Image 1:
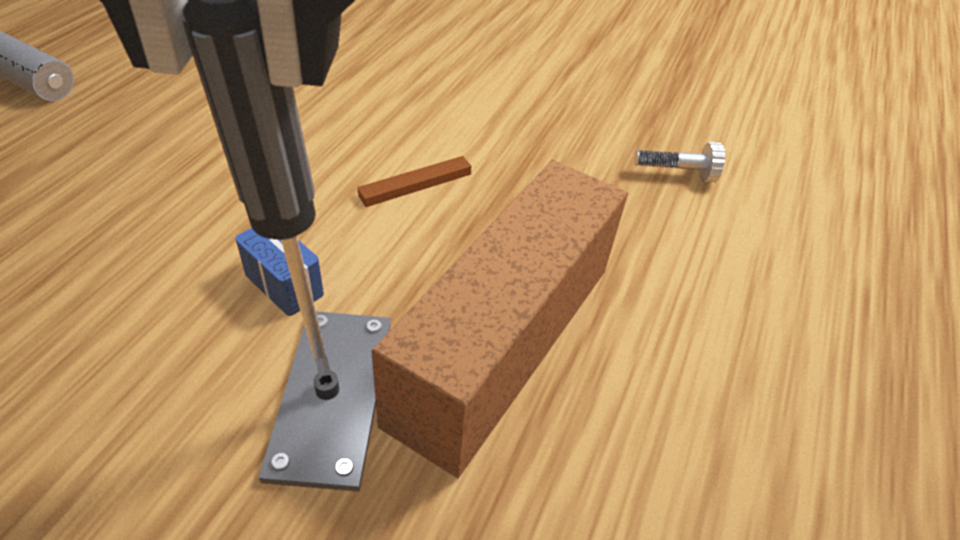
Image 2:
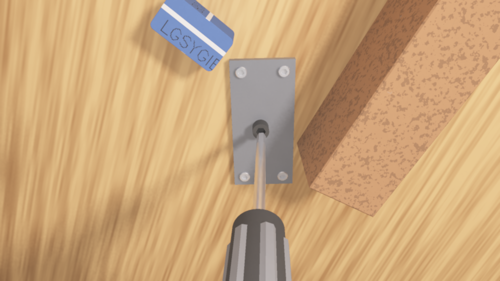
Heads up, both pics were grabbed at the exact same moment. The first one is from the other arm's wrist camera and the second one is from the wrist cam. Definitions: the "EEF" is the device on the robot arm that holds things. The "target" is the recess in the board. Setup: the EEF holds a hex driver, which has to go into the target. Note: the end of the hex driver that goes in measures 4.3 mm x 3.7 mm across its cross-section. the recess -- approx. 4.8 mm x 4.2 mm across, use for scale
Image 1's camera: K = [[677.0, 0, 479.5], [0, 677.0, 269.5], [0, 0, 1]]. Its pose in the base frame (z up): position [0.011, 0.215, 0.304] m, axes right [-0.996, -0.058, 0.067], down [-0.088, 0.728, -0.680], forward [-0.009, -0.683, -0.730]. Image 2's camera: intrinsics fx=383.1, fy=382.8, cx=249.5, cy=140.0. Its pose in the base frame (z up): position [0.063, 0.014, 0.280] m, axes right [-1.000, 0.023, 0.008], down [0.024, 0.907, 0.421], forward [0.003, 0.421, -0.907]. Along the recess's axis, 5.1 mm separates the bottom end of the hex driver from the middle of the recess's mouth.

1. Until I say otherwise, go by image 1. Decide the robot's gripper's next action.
Swing the hex driver's rear end 2.8 degrees to the right, pivoting on its tip. Then slide it straight in.

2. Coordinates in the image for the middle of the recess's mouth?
(325, 380)

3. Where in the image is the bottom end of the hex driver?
(324, 371)

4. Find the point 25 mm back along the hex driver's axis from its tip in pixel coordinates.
(311, 324)

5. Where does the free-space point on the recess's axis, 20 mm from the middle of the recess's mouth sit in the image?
(319, 344)

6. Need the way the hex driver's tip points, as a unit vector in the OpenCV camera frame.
[-0.02, 0.67, 0.74]

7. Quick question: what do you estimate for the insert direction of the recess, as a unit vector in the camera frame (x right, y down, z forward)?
[-0.07, 0.68, 0.73]

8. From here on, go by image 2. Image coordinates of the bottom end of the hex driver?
(261, 136)

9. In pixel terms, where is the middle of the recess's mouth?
(260, 131)

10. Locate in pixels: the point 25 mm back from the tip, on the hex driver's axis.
(260, 161)

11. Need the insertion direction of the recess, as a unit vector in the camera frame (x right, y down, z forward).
[-0.01, -0.42, 0.91]

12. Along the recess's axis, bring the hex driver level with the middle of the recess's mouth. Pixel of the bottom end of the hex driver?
(260, 131)

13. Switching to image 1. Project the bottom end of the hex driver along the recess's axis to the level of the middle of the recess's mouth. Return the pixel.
(325, 379)

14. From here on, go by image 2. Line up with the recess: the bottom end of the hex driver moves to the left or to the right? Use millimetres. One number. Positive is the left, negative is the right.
0.0

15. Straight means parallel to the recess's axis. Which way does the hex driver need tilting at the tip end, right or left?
Left

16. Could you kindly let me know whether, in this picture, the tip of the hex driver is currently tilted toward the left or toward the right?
The tip is tilted toward the right.
